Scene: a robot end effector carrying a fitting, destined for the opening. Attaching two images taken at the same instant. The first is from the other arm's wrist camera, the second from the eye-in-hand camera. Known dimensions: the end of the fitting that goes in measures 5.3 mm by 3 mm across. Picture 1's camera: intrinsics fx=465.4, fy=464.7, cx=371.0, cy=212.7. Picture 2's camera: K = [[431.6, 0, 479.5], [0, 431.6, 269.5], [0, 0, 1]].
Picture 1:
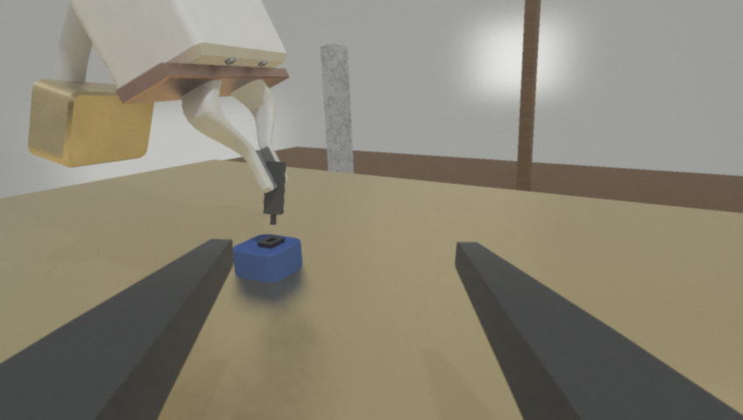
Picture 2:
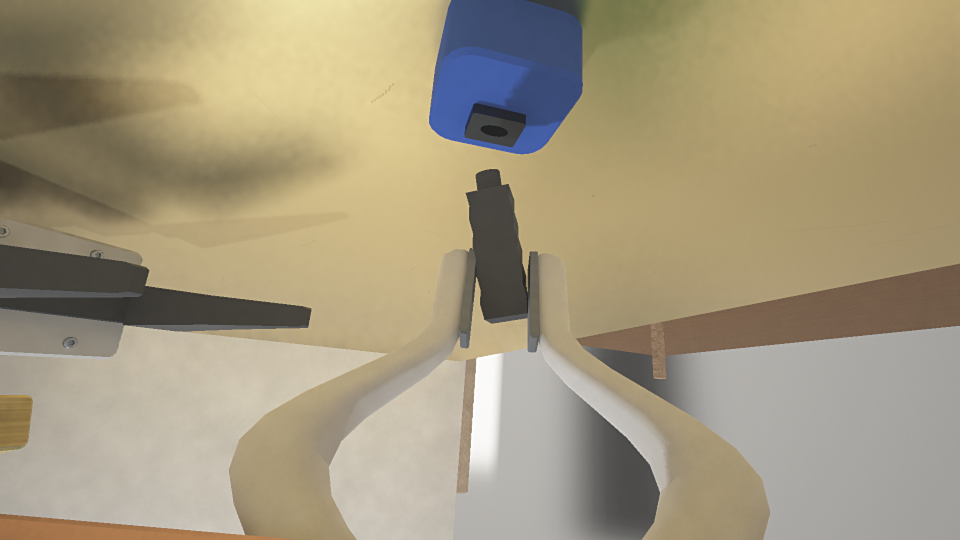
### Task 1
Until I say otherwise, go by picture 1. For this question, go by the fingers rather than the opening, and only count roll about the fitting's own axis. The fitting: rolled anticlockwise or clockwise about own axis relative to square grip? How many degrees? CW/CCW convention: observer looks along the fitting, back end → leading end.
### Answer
Anticlockwise, 10°
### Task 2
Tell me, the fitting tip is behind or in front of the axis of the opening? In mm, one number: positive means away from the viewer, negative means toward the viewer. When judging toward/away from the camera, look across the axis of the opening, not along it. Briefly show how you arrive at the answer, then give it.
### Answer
Picture 1: leading end at (273, 224), opening at (271, 240)
Picture 2: leading end at (487, 172), opening at (494, 131)
Let g be the gap along the axis, d the offset away from picture 1's camera, and s the offset to the right in picture 1
s ≈ 1.7 mm
In picture 1 it looks 7.7 mm out along the axis: 0.95 g + 0.31 d = 7.7
In picture 2 it looks -0.9 mm across the axis (right is positive): 0.89 d + 0.45 s = -0.9
Solving: g = 8.7 mm, d = -1.9 mm
Final answer: -1.9
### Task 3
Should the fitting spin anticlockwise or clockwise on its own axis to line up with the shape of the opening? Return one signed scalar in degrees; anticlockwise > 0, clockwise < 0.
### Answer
-27
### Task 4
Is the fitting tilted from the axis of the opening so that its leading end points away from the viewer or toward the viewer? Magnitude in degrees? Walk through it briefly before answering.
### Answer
If it were straight, the fitting would be seen about 74° from end-on
It's seen about 82° from end-on
Its back end leans 82 - 74 = 8° away from the viewer, so its leading end points toward the viewer
Final answer: Toward, 8°
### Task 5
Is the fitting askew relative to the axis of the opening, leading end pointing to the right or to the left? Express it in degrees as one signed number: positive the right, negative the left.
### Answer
-8
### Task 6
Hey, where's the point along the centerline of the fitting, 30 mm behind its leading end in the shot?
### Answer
(275, 164)
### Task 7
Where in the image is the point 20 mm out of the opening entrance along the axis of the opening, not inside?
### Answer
(267, 202)
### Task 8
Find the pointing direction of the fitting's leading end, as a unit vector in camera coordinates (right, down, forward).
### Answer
[-0.07, 0.99, 0.10]
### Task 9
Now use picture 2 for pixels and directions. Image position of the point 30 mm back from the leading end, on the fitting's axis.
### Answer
(507, 310)
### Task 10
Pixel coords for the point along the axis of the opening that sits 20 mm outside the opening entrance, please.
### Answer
(488, 216)
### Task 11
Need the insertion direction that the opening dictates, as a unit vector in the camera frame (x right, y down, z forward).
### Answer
[0.07, -0.95, 0.30]
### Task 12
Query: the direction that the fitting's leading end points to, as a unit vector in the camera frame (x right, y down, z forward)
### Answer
[-0.13, -0.96, 0.24]
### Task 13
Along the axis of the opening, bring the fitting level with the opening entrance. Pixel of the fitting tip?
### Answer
(489, 137)
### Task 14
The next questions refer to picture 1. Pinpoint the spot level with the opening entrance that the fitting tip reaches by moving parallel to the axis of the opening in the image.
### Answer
(274, 240)
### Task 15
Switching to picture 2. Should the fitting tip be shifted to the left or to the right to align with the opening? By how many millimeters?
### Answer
Right, 0.9 mm
